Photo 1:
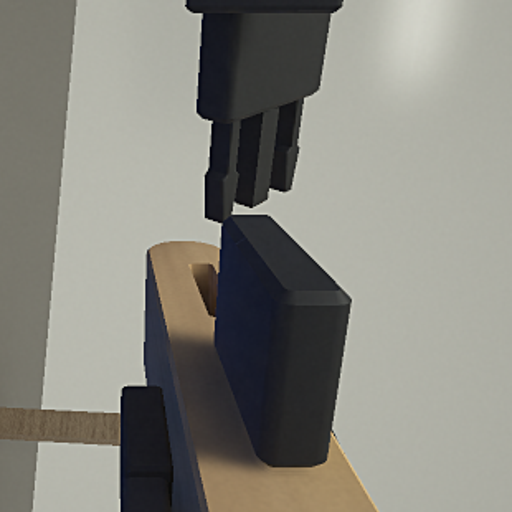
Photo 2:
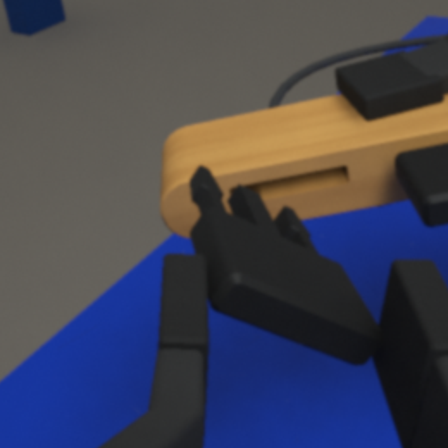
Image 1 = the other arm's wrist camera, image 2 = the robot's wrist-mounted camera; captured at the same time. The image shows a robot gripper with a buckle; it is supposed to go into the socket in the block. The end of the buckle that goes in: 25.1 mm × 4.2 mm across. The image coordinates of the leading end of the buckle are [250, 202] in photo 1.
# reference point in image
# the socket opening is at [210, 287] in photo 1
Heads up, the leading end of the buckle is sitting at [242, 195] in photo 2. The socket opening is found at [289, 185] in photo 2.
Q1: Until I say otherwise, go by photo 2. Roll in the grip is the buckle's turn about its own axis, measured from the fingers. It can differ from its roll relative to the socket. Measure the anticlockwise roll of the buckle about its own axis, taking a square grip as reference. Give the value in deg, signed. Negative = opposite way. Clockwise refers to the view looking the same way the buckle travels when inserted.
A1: -30
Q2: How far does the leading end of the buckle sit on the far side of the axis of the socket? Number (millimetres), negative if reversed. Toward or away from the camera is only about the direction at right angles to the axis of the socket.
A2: -8
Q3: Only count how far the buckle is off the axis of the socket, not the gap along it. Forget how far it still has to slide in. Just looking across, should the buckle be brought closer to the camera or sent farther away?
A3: farther away
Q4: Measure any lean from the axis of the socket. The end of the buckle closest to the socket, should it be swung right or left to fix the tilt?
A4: It should be swung right.
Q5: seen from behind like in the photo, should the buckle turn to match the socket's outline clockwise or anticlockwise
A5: anticlockwise
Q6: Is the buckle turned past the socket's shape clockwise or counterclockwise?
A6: clockwise
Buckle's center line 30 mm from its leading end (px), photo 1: [269, 27]
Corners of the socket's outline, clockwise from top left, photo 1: [188, 263], [212, 263], [239, 316], [209, 316]
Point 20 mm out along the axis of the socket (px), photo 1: [218, 174]
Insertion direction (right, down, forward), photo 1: [0.00, 0.93, 0.36]
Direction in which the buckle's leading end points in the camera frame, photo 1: [0.01, 0.87, 0.49]
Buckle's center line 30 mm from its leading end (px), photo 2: [289, 296]
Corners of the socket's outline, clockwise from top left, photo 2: [228, 188], [347, 164], [349, 183], [232, 205]
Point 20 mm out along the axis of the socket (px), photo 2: [305, 241]
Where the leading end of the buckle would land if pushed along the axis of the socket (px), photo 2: [237, 163]
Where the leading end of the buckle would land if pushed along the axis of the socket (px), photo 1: [244, 268]
